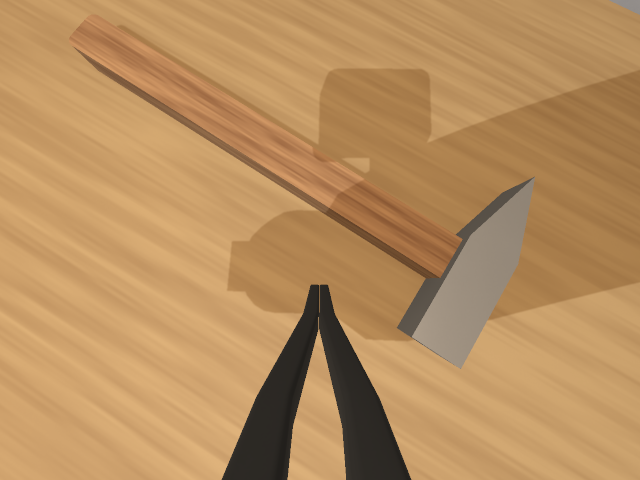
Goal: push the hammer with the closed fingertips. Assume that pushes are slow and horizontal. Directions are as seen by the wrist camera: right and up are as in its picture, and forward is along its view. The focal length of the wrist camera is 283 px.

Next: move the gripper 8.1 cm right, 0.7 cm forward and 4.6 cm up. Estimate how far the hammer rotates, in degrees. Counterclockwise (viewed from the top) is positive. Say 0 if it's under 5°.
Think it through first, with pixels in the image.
The push goes from [319, 292] to [473, 201].
In the image, it goes mostly right.
The center of mass is at [433, 258].
The push's line passes above the center of mass.
Pushing right, above the center of mass, turns it clockwise.
Answer: -54

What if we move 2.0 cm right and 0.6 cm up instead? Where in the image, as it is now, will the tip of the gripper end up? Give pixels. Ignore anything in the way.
[359, 280]

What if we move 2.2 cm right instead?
[364, 292]

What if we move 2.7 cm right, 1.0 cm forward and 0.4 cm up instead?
[369, 282]

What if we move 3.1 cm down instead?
[319, 354]

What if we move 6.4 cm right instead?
[448, 293]
